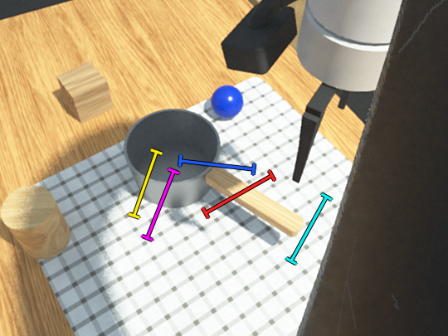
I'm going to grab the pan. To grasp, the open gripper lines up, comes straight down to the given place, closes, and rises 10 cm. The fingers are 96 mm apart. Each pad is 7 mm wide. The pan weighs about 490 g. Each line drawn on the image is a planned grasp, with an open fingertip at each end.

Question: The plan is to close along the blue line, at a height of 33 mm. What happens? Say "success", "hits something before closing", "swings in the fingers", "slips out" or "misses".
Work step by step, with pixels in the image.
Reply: Open fingertips: [180, 160] and [253, 169]
Way in: clear.
The fingers overlap it by 33 mm from their tips.
Width at the pads: 6 mm
Once gripped, the pads press on it head-on.
Weight: about 490 g
Center of mass: [179, 166], 49 mm horizontally from the middle of where it's gripped
The pads can hold that.
Answer: success
